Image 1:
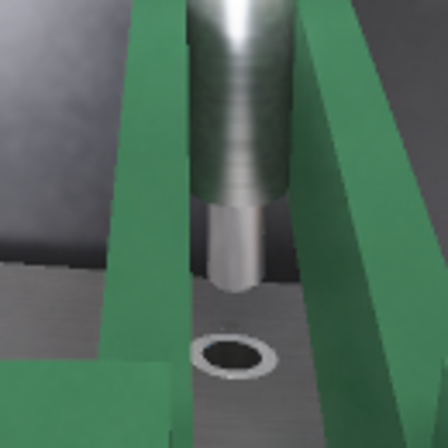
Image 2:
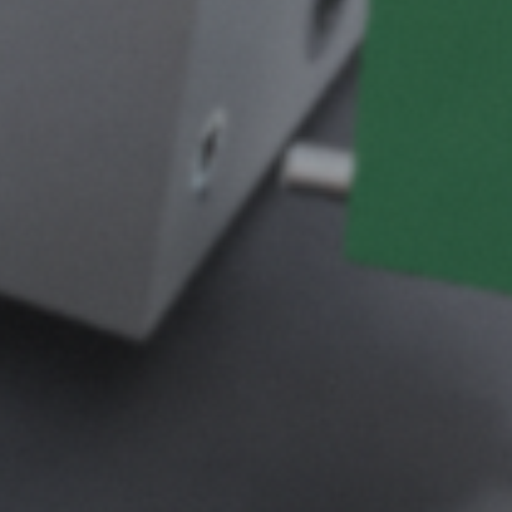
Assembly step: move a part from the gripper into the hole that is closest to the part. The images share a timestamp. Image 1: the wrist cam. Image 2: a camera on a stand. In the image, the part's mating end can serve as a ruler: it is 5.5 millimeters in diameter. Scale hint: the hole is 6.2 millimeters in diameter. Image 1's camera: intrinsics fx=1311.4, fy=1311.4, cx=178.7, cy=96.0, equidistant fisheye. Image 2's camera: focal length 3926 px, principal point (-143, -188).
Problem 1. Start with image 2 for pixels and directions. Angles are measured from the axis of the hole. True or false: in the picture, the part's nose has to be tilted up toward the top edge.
True
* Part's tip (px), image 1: (235, 282)
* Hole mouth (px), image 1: (232, 355)
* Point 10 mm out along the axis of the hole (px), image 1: (242, 268)
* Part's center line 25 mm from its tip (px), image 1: (240, 45)
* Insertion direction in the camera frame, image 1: [-0.09, 0.95, 0.31]
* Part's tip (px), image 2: (285, 166)
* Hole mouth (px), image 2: (208, 148)
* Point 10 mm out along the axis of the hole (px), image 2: (293, 176)
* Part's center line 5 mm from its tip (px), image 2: (329, 175)
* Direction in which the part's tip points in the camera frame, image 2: [-0.94, -0.17, 0.29]
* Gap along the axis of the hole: 0.0087 m
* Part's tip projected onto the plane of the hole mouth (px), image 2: (211, 141)
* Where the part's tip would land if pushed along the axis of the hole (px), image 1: (226, 358)
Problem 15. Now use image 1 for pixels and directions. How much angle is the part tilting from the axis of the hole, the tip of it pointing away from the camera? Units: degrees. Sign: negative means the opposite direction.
+5
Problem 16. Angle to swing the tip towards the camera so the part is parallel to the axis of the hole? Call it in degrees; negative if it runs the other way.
+5
